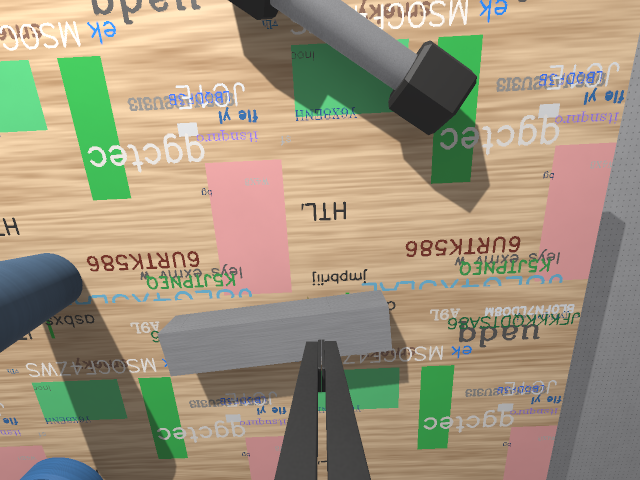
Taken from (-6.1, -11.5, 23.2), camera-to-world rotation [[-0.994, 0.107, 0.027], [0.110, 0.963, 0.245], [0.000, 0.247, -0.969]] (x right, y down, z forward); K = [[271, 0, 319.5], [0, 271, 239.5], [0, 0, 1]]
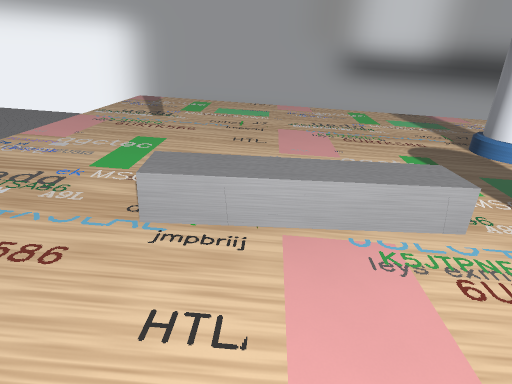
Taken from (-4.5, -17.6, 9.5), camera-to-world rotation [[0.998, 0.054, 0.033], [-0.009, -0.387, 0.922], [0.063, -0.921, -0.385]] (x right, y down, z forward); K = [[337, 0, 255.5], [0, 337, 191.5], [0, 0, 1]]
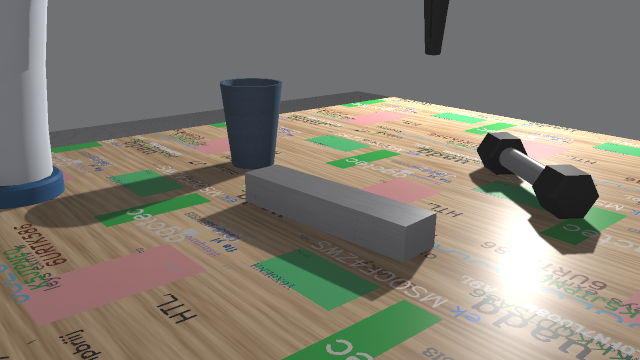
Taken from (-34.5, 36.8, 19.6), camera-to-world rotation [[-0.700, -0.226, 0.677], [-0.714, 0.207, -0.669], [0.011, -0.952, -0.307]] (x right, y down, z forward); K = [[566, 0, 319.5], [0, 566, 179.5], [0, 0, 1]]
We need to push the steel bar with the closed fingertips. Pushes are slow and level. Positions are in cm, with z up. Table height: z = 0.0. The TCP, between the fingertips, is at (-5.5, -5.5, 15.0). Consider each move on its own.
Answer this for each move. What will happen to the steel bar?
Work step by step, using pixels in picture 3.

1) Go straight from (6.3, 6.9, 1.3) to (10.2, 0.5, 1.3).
Center of mass: (331, 206)
Path: (241, 201) to (267, 177)
Looking along the push, its line passes 8.5 cm left of the center of mass.
Pushing on the left turns it clockwise.
Answer: It slides, and turns clockwise by about 15° (seen from above).

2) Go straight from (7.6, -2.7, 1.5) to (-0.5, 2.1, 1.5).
Center of mass: (331, 206)
Path: (306, 175) to (328, 205)
Looking along the push, its line passes 0.2 cm right of the center of mass.
The fingertip meets that side 58° from head-on, so it slides along it, and the force ends up right of the center of mass.
That turns it counterclockwise.
Answer: It slides, and turns counterclockwise by about 10° (seen from above).
